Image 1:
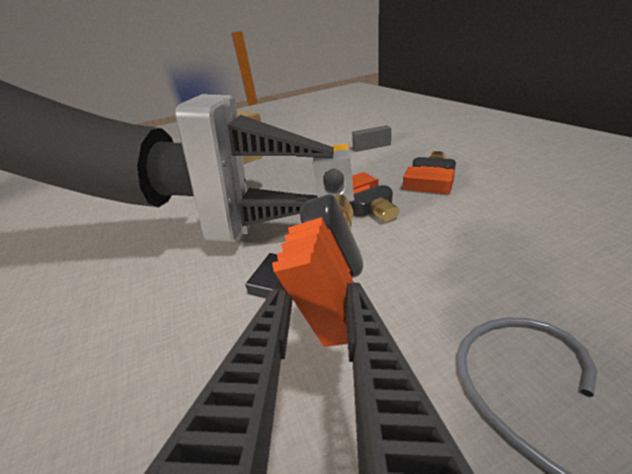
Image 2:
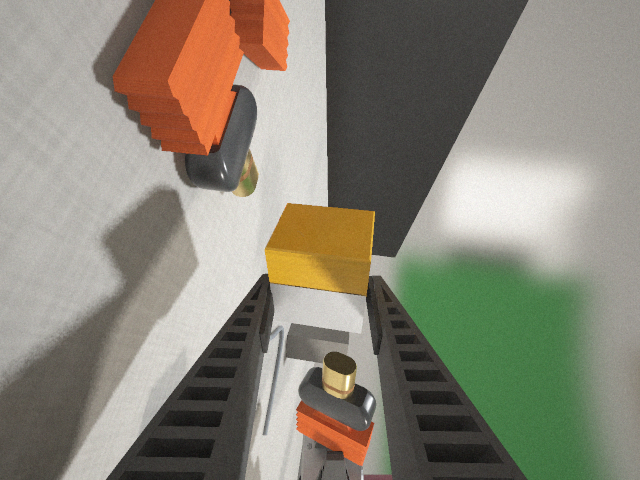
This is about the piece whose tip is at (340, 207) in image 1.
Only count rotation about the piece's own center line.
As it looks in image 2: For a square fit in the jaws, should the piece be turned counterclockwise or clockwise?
Counterclockwise

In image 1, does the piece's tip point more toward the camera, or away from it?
Away

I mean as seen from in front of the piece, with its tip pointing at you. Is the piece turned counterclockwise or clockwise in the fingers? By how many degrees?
Clockwise, 26°

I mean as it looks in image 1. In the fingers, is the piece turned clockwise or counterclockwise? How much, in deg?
Counterclockwise, 26°

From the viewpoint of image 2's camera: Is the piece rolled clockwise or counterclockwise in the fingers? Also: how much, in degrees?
Clockwise, 26°

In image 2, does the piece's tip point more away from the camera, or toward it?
Toward
